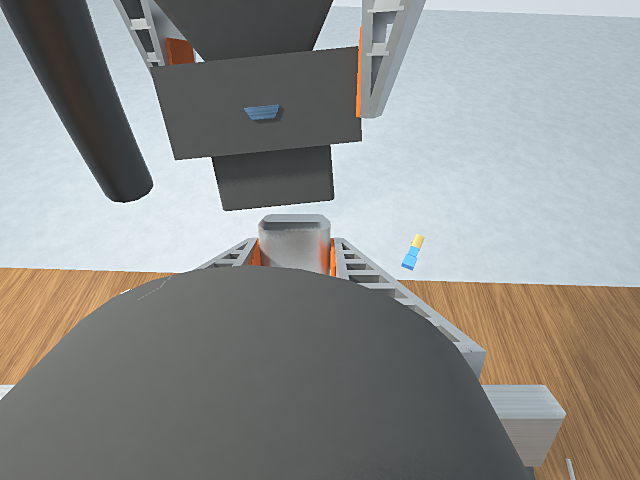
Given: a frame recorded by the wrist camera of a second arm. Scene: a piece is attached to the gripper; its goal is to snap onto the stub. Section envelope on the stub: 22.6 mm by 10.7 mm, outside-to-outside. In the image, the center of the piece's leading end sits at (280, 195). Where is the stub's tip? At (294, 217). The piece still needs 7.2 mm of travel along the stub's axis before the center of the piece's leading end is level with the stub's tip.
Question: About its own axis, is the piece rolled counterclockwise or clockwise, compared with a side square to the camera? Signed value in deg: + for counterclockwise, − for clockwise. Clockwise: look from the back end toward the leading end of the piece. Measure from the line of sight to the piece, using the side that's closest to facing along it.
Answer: -6

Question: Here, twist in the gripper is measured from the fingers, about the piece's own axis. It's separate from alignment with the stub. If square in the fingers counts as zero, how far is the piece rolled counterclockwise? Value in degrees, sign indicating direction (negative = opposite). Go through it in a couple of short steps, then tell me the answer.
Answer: Across its leading end, its midline runs from (229, 201) to (332, 190)
Square in the fingers, that would run from (237, 194) to (329, 197)
So it's rolled about 24° counterclockwise
So: 24

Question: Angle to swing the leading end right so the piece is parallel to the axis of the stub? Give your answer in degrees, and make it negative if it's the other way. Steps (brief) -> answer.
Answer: Leading end at (280, 195)
30 mm back along its center line: (264, 86)
If it were straight, that would be at (275, 85)
The difference has a component of 10.6 px left
At about 3.85 px/mm, that's 10.6 / 3.85 = 2.8 mm
Its back end leans asin(2.8 / 30) = 5° that way, so its leading end points right
So: -5

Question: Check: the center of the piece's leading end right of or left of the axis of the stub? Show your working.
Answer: Leading end at (280, 195), stub at (294, 217)
Gap along the axis ≈ 7.2 mm
Pushed straight on, it lands at (282, 218)
Its miss has a component of 12.3 px left
Scale that way ≈ 3.25 px/mm
Offset = 12.3 / 3.25 = 3.8 mm
So: Left
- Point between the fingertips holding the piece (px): (268, 113)
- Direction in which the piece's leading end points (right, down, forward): [0.09, 0.91, 0.41]
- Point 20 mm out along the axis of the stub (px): (292, 152)
